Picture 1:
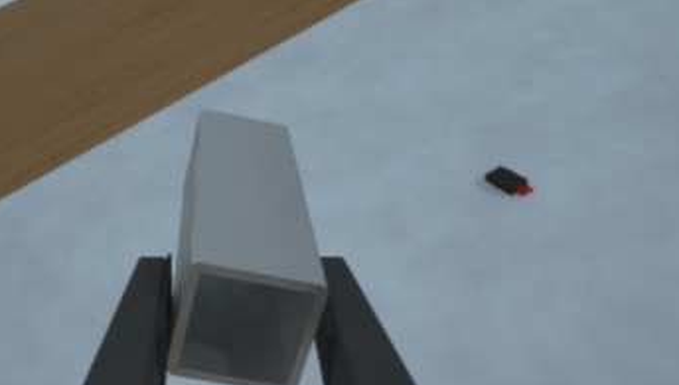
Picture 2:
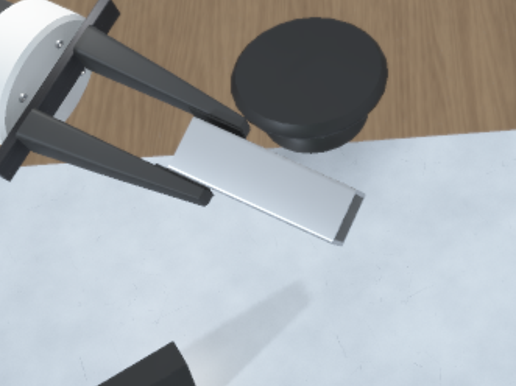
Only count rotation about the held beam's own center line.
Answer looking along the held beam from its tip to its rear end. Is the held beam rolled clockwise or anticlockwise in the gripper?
anticlockwise

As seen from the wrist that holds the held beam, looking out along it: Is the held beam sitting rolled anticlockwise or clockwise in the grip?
clockwise

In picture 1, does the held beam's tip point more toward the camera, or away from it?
away

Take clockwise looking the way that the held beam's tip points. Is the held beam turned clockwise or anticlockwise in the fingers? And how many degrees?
12° clockwise
